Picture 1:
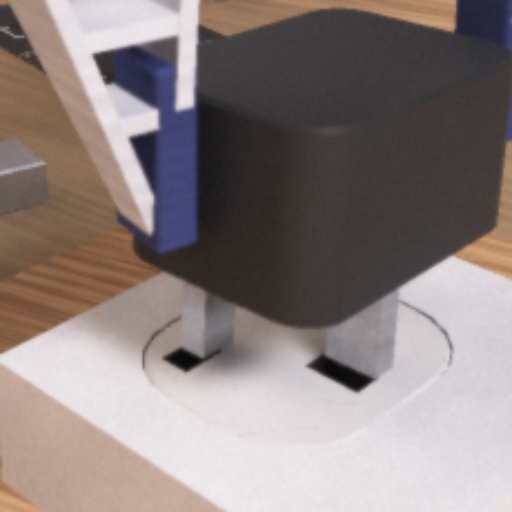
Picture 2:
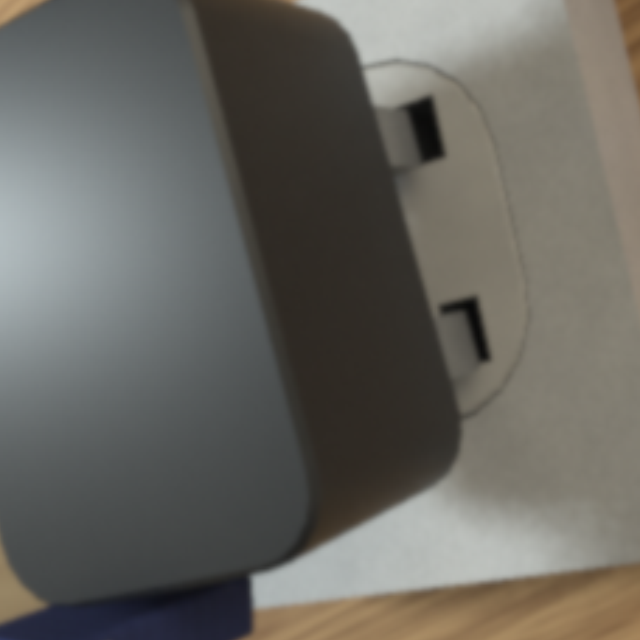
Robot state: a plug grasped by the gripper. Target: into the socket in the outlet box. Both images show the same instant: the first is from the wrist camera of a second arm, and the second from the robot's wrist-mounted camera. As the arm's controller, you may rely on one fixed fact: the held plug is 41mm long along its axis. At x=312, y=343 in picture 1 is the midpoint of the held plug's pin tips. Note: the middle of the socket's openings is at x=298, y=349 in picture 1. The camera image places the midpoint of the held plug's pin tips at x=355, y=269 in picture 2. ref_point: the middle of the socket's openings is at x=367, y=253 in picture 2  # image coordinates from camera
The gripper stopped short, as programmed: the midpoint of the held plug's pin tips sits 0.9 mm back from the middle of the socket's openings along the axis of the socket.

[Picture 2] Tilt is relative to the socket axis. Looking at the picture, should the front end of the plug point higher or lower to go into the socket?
lower

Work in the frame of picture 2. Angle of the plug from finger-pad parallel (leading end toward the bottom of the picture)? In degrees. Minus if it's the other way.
-3

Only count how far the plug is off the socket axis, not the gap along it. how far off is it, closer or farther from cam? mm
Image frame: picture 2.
farther, 1.0 mm

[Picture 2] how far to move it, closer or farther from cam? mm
closer, 1.0 mm

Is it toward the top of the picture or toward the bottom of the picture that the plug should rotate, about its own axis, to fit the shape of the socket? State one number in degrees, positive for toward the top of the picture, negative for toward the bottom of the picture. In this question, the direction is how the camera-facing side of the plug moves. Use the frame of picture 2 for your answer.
-2

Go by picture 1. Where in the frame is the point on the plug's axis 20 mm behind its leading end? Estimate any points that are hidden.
x=322, y=209

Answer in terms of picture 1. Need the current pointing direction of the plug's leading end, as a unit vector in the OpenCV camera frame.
[-0.03, 0.96, 0.29]

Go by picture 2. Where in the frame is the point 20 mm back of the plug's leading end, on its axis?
x=247, y=280

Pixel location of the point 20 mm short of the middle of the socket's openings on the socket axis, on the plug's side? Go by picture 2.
x=258, y=250

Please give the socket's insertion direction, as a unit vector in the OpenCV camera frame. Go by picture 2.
[0.47, 0.00, 0.88]

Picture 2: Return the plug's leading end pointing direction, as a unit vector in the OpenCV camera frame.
[0.46, -0.05, 0.89]

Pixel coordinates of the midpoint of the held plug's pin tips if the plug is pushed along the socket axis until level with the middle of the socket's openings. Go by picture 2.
x=359, y=269

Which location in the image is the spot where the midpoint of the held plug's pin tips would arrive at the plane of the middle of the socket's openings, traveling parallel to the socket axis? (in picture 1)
x=312, y=349

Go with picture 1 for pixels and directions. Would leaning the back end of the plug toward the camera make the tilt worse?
No
